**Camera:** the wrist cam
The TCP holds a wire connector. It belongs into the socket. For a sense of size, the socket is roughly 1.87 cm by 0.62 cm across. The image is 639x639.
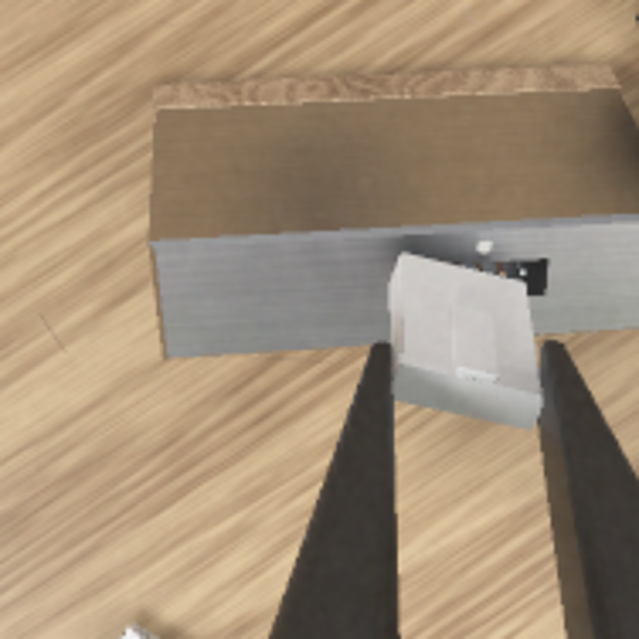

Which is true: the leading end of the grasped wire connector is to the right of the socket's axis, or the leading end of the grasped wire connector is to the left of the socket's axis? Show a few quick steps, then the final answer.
Leading end at (457, 281), socket at (482, 280)
Gap along the axis ≈ 3.7 mm
Pushed straight in, it lands at (453, 266)
Its miss has a component of 24.2 px left
Scale that way ≈ 7.11 px/mm
Offset = 24.2 / 7.11 = 3.4 mm
Final answer: left

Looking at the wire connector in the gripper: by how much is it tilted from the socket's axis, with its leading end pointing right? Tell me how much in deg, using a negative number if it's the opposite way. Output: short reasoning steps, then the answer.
Leading end at (457, 281)
20 mm back along its center line: (465, 375)
If it were straight, that would be at (479, 368)
The difference has a component of 15.8 px left
At about 7.85 px/mm, that's 15.8 / 7.85 = 2.0 mm
Its tail end leans asin(2.0 / 20) = 6° that way, so its leading end points right
Final answer: 6

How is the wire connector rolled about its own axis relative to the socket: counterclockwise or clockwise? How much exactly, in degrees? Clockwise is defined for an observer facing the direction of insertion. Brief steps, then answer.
Across its leading end, its midline runs from (395, 266) to (518, 296)
Matched to the socket, that would run from (392, 282) to (522, 281)
So it's rolled about 17° clockwise
Final answer: clockwise, 17 deg

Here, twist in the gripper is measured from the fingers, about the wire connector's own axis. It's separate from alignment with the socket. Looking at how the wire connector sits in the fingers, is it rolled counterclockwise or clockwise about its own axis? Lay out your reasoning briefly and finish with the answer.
Across its leading end, its midline runs from (395, 266) to (518, 296)
Square in the fingers, that would run from (392, 282) to (522, 281)
So it's rolled about 17° clockwise
Final answer: clockwise

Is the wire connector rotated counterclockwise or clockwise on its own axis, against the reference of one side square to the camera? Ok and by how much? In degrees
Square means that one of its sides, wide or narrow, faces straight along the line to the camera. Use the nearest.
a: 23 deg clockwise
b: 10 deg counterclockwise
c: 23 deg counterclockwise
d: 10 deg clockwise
a

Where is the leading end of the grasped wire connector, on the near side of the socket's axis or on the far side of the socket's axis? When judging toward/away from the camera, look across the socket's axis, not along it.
near side

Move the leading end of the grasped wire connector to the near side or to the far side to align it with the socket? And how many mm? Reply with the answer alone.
far side, 3.6 mm
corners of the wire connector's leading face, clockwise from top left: (401, 250), (525, 280), (511, 311), (389, 282)
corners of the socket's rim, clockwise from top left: (417, 266), (548, 258), (545, 294), (416, 302)
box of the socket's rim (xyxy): [416, 258, 548, 302]
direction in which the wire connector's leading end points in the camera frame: [-0.03, -0.65, 0.76]
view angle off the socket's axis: 35 deg
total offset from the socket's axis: 5.0 mm
